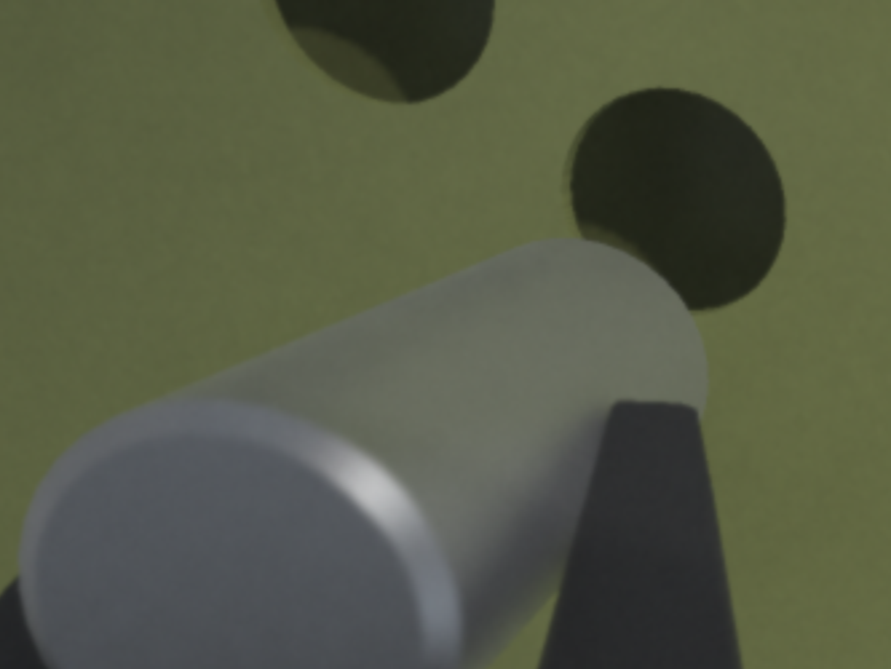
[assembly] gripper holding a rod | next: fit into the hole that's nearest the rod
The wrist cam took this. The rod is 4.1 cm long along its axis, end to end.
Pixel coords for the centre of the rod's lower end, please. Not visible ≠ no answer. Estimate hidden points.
[583, 365]
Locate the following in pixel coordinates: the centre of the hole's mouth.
[674, 204]
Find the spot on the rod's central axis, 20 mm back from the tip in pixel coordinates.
[456, 456]
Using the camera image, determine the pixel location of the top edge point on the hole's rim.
[661, 87]
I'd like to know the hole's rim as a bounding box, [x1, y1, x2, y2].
[561, 87, 785, 315]
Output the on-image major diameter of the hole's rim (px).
238 px
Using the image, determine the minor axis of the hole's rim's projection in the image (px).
213 px
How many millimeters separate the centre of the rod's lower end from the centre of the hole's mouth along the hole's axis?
Unclear when looking along the axis: roughly 18 to 31 mm. A look from the side would help.
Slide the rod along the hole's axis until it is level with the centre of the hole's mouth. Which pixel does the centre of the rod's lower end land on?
[669, 303]
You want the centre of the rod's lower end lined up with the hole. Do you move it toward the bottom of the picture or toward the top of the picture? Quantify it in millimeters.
up, 6 mm
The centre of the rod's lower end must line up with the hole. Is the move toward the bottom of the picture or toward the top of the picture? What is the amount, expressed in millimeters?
up, 6 mm
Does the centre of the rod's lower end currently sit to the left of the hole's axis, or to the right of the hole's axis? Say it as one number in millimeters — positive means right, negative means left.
-1
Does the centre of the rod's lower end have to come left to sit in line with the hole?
no
